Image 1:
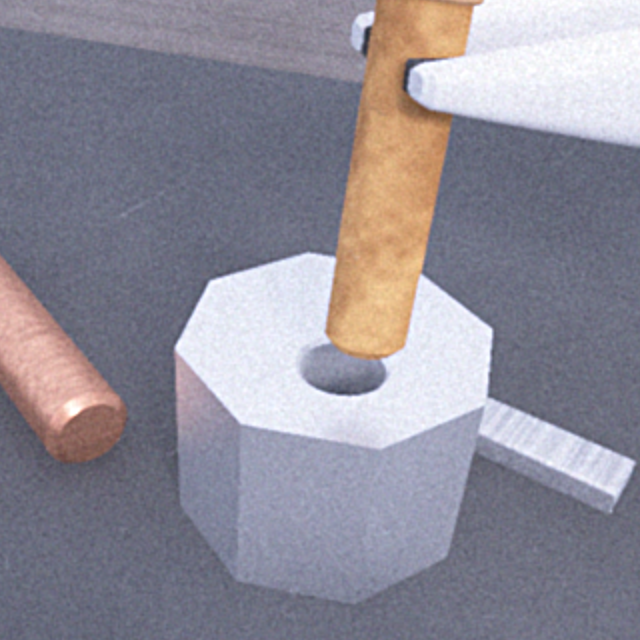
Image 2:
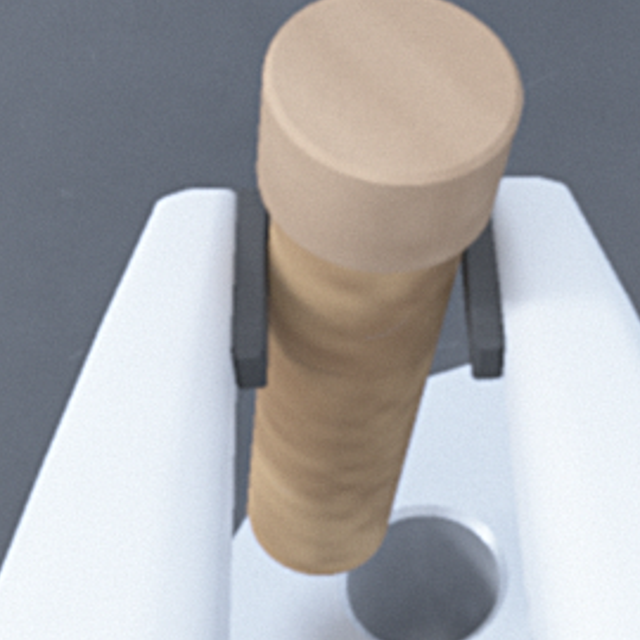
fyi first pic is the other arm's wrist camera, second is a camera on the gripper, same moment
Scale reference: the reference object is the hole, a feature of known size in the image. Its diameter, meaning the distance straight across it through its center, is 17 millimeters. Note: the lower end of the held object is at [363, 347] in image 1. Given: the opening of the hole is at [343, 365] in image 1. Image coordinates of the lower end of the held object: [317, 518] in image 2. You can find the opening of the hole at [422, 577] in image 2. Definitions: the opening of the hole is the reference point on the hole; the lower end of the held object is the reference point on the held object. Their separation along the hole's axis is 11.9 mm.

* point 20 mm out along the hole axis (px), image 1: [353, 276]
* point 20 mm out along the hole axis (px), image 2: [408, 473]
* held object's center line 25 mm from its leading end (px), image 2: [338, 399]
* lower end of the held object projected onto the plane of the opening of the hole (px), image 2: [330, 577]
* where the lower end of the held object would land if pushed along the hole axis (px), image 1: [356, 398]

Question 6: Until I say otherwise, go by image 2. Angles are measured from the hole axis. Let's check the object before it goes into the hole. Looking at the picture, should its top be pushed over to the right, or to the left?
Left

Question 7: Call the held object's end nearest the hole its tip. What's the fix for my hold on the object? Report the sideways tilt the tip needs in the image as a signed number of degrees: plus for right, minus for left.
10°

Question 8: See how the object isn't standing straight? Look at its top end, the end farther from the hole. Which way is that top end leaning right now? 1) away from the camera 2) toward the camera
2

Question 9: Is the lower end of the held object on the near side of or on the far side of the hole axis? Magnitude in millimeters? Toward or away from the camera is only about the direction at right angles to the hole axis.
far side, 2 mm
